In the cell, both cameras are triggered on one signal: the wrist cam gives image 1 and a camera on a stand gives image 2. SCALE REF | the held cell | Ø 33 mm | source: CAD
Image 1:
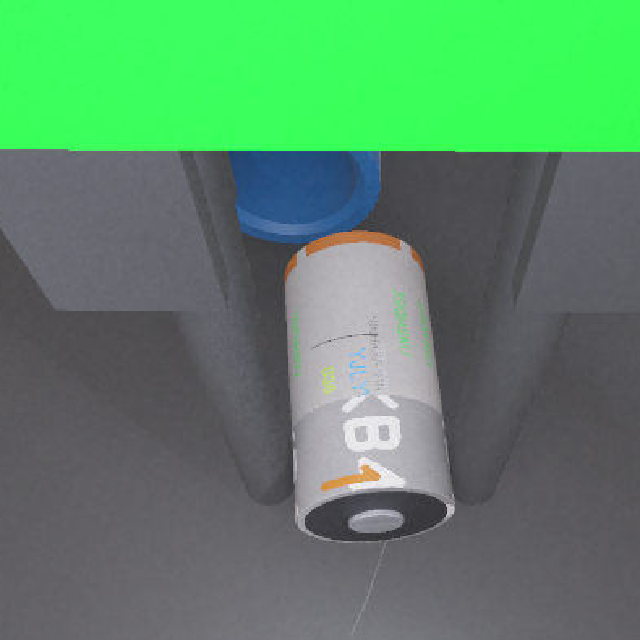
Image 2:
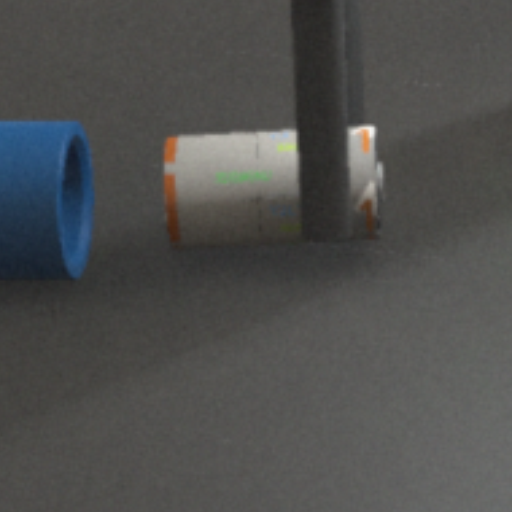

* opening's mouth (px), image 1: (287,185)
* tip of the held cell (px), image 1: (354,276)
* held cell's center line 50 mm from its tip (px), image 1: (371,469)
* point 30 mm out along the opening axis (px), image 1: (282,289)
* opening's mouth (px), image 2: (76,200)
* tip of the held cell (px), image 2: (170,193)
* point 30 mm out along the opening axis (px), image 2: (180,200)
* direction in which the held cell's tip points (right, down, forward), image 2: [-1.00, 0.05, 0.00]
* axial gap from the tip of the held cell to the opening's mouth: 24.0 mm
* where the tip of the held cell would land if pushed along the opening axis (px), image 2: (89,193)
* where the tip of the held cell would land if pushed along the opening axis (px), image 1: (354,195)

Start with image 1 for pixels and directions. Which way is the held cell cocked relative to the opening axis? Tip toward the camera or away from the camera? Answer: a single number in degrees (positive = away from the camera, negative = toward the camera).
2

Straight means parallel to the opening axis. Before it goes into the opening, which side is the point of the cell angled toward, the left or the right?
It's angled toward the left.

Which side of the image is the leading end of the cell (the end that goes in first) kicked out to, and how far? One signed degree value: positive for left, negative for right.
5°

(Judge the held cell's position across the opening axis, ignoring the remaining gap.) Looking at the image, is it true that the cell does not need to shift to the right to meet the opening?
Yes

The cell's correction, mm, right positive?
-16.6 mm

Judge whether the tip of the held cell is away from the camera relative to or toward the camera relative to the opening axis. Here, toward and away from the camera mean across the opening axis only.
away

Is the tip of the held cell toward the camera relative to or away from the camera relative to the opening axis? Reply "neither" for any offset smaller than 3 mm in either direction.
neither
